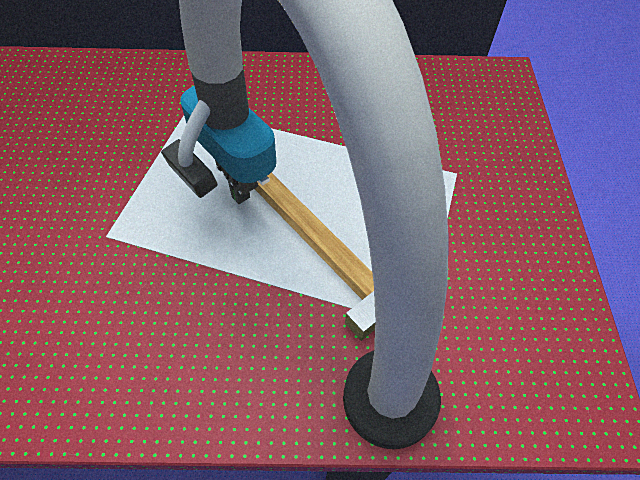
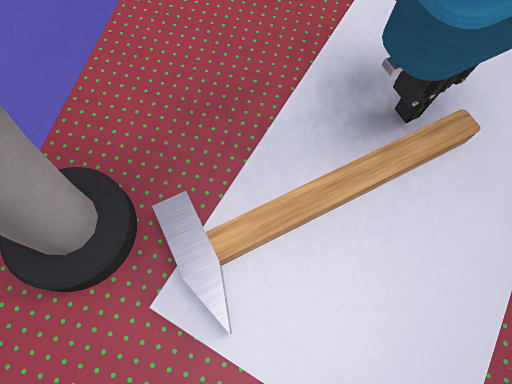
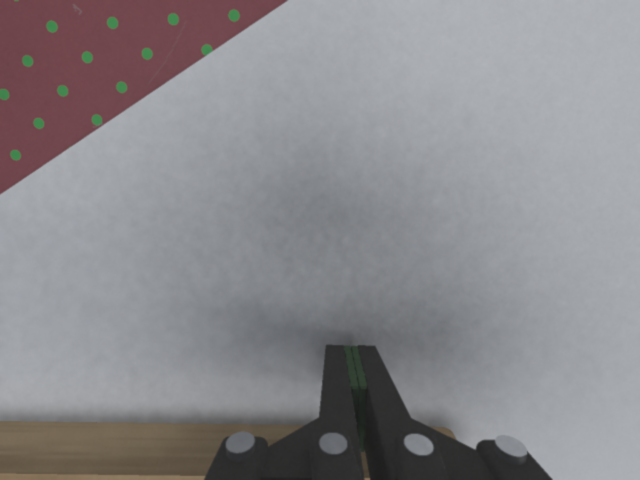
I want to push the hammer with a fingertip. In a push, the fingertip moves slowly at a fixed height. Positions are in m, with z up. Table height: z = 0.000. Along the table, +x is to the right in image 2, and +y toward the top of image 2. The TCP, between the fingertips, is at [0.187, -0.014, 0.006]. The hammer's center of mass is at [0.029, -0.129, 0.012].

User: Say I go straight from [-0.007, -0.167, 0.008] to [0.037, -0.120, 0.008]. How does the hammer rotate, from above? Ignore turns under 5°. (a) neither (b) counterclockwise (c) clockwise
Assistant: a
